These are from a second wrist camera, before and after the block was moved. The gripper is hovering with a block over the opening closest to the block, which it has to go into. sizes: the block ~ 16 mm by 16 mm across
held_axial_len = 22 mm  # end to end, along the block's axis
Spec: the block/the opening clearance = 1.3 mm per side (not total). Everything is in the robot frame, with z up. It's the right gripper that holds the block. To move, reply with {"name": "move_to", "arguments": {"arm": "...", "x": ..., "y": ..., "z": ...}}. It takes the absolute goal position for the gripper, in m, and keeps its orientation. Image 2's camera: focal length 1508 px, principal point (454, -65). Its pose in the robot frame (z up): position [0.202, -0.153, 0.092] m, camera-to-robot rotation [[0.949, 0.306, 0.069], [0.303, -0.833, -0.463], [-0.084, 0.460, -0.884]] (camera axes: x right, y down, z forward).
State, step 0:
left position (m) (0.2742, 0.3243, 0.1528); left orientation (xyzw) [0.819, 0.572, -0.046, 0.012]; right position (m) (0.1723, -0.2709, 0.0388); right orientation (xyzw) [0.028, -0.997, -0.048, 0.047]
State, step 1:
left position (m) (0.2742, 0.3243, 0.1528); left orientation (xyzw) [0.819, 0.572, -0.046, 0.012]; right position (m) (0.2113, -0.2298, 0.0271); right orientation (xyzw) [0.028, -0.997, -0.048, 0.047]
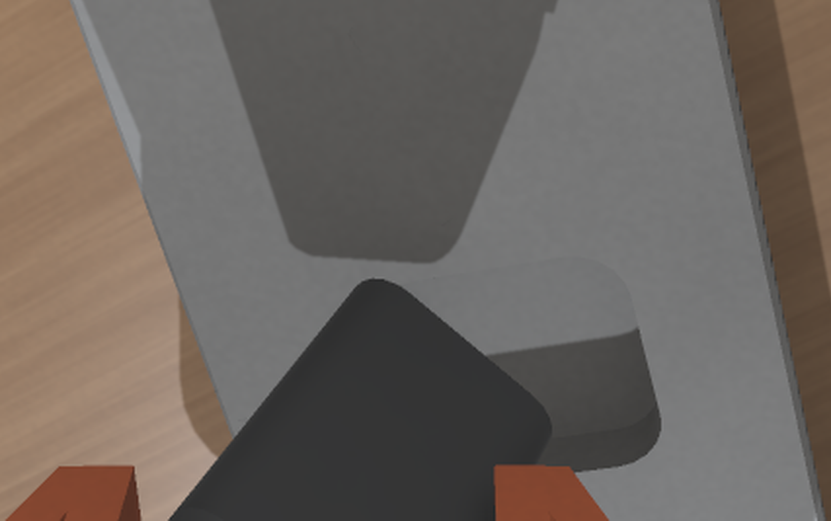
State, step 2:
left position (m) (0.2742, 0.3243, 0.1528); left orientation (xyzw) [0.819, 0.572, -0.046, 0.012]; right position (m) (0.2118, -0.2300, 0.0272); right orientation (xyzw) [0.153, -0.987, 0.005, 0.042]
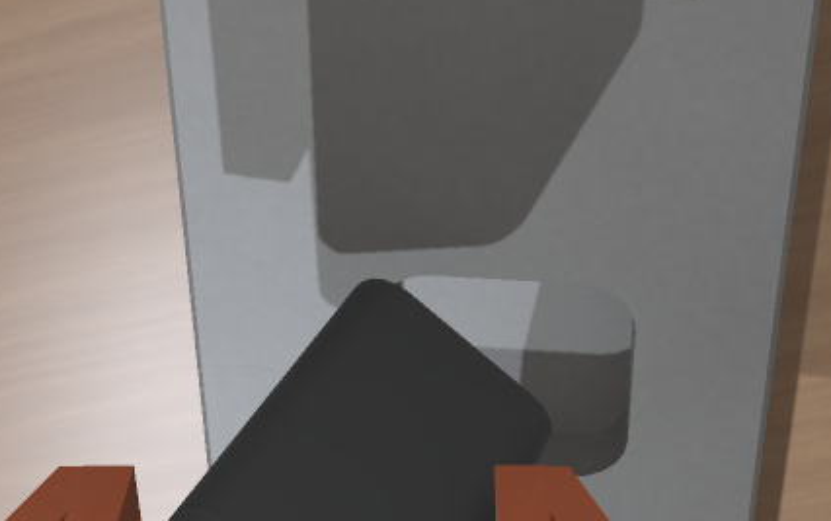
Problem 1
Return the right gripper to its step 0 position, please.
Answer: {"name": "move_to", "arguments": {"arm": "right", "x": 0.1723, "y": -0.2709, "z": 0.0388}}
